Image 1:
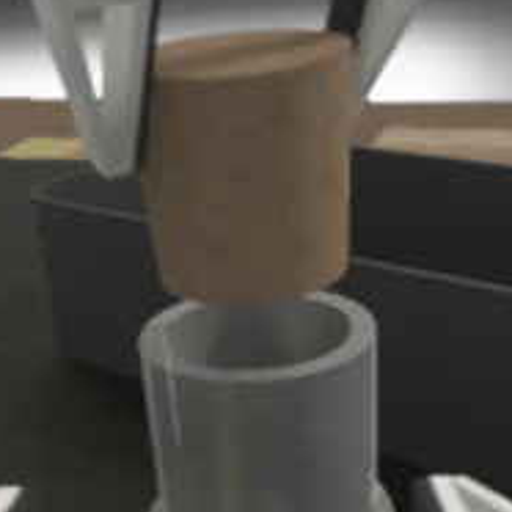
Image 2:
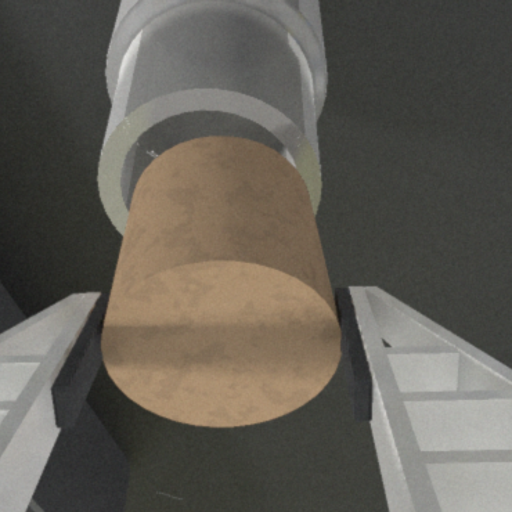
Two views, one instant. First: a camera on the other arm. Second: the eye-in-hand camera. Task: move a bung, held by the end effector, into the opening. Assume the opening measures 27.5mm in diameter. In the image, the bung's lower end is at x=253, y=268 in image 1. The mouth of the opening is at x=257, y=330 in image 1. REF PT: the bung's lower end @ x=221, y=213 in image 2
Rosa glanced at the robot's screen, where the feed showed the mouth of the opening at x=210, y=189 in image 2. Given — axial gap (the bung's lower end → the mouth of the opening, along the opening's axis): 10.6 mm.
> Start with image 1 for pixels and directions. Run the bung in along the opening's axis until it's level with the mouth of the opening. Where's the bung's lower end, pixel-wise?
x=258, y=341
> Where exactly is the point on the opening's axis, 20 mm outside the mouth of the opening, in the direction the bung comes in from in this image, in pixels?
x=248, y=189
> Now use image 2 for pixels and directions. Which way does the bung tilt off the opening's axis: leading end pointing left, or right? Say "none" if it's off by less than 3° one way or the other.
none
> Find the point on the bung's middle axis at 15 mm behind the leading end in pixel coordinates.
x=222, y=284
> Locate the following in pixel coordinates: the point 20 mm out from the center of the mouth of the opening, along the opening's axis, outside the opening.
x=204, y=275
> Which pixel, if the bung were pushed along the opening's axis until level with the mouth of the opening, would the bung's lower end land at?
x=223, y=170
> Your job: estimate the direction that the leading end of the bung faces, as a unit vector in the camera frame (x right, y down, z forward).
[-0.04, -0.71, 0.70]
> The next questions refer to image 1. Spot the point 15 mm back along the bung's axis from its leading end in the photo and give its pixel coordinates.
x=243, y=155
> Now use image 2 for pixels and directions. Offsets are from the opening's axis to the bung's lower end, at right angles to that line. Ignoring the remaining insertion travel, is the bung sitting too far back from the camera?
No.
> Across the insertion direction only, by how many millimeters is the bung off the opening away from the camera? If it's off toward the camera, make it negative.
-4 mm
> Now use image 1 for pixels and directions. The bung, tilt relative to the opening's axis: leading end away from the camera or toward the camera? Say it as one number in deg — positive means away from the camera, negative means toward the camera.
1
